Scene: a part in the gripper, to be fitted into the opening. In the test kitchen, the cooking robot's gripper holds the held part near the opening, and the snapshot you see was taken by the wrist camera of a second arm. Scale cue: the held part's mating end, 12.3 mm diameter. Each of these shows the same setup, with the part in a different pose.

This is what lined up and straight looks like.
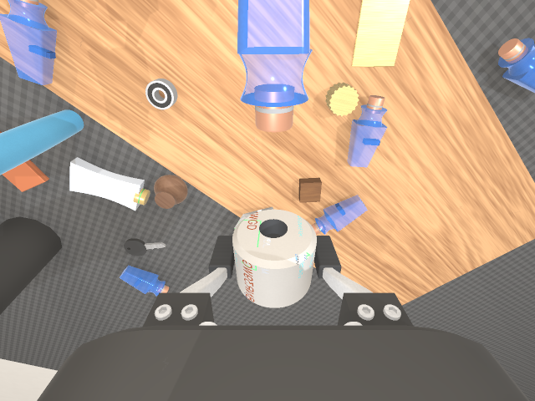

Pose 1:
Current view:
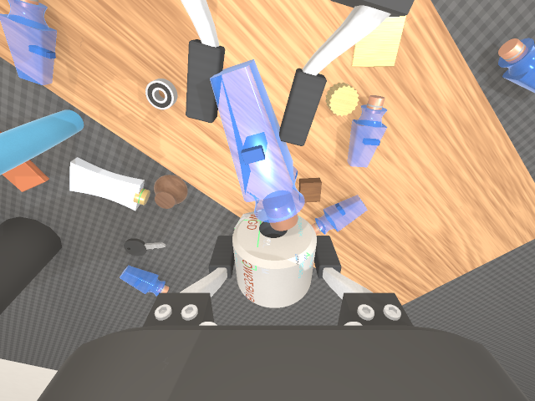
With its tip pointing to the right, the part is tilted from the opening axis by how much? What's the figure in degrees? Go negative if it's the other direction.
+16

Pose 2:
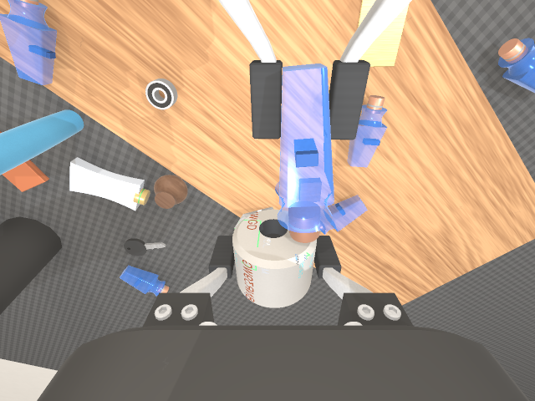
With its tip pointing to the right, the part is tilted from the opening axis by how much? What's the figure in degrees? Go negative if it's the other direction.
+5
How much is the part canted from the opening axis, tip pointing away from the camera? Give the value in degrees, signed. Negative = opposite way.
-3

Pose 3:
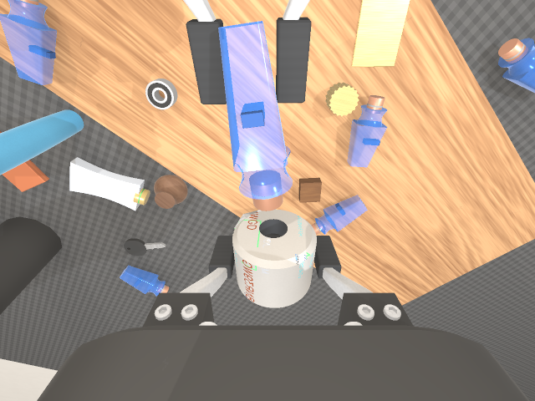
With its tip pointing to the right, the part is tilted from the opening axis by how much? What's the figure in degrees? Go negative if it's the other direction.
+7
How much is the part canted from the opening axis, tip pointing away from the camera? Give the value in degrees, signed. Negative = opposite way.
-1

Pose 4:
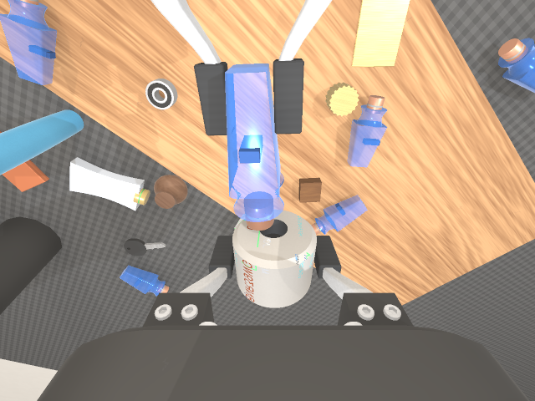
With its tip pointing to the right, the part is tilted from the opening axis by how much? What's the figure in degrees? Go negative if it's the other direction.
+2
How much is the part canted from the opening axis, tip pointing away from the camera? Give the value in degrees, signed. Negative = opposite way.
+1

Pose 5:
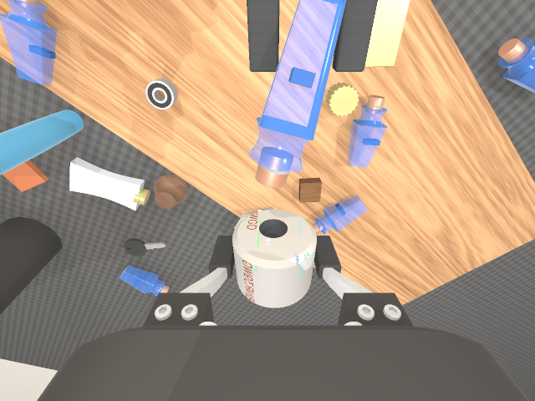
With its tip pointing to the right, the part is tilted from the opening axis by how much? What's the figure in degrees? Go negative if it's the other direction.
-15
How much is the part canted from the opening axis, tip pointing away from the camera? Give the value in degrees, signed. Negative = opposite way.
-8

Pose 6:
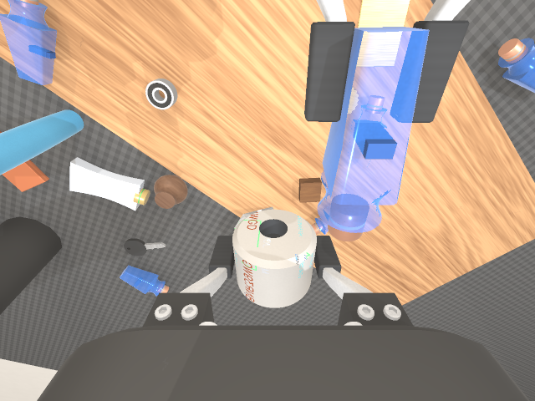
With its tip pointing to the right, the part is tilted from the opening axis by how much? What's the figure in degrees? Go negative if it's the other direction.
+1
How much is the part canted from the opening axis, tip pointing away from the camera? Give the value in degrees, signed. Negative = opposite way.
+2

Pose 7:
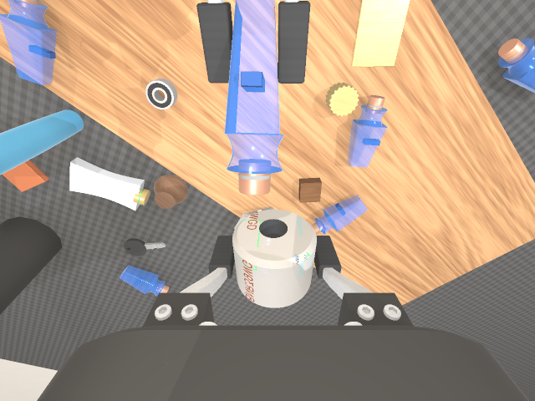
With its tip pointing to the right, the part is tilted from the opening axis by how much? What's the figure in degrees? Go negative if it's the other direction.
-2
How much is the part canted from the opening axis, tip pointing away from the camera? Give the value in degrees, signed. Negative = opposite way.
-19
